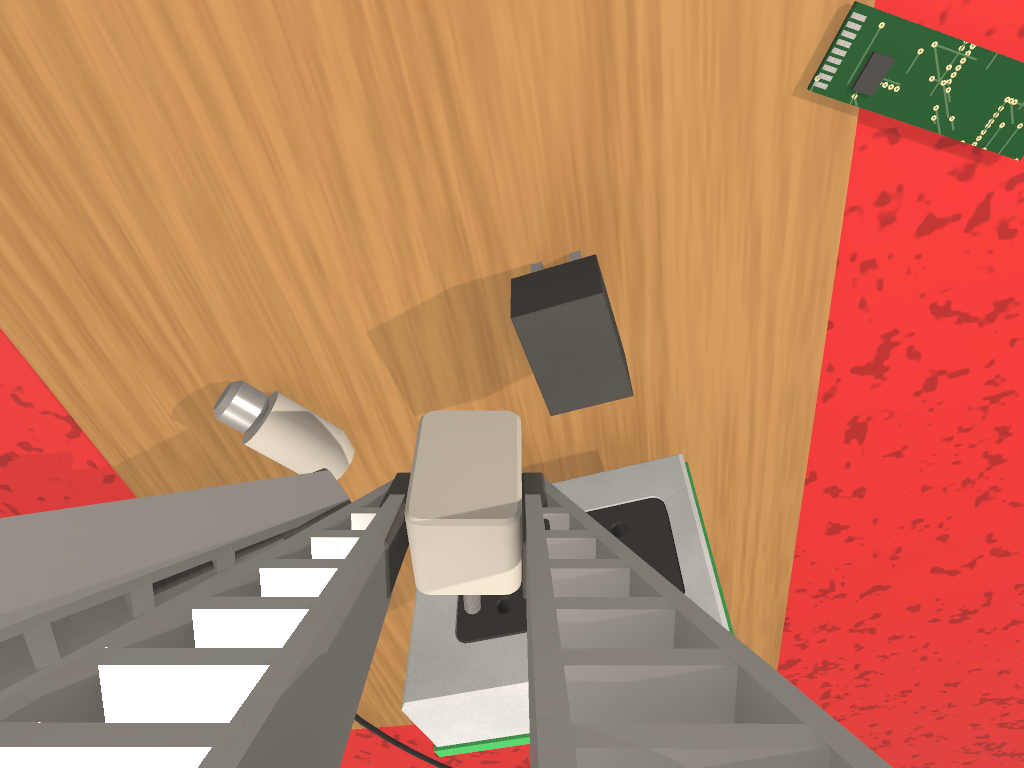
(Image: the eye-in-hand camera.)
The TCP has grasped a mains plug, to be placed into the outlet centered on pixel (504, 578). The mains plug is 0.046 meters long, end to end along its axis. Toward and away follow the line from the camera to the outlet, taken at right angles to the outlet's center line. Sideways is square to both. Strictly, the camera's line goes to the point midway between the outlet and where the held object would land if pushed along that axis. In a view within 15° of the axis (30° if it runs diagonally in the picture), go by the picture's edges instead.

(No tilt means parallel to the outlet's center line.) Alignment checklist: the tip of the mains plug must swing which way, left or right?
right
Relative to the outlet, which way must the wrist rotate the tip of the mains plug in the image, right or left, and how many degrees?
Right, 17.2 degrees
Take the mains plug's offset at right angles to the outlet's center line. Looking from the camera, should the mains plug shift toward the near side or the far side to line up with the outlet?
Far side
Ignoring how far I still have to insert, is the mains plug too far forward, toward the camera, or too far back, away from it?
It's too far forward.
